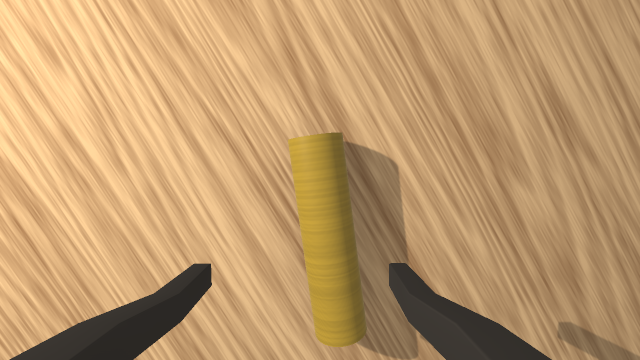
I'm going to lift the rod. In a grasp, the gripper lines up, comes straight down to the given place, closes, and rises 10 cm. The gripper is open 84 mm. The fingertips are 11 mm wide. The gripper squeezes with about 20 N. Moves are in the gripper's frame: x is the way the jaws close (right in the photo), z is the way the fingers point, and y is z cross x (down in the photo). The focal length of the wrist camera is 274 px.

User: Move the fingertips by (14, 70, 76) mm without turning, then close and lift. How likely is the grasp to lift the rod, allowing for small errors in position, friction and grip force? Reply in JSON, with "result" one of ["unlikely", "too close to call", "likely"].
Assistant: {"result": "likely"}
